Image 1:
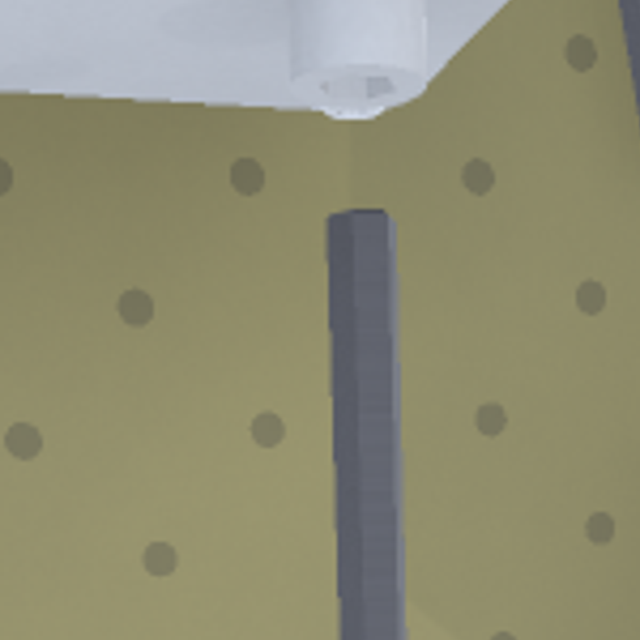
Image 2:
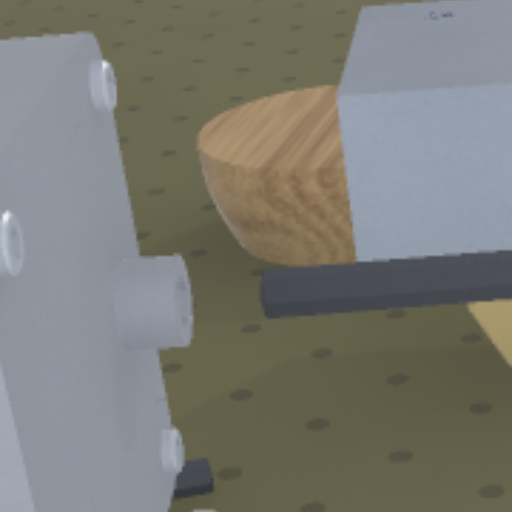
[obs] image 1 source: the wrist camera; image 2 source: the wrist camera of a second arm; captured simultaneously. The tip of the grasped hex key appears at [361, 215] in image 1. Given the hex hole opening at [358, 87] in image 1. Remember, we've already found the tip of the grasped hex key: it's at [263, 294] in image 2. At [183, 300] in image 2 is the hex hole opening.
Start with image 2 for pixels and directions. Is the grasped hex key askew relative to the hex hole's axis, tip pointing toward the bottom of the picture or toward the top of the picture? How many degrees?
up, 0.1°
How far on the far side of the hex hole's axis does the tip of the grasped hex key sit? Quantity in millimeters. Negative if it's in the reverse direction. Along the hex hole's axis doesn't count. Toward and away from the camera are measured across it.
0.0
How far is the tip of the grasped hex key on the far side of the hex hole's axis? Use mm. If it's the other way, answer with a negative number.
0.0
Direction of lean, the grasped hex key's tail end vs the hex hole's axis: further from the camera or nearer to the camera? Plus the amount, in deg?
nearer, 0.1°
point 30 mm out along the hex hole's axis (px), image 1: [371, 517]
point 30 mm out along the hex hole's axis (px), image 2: [462, 277]
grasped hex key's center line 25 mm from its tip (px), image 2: [496, 275]
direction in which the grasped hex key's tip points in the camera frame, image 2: [-1.00, 0.08, 0.02]
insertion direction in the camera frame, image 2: [-1.00, 0.08, 0.02]
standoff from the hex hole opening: 8.6 mm
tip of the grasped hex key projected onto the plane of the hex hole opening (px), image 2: [183, 301]
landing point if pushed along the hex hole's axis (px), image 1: [357, 87]
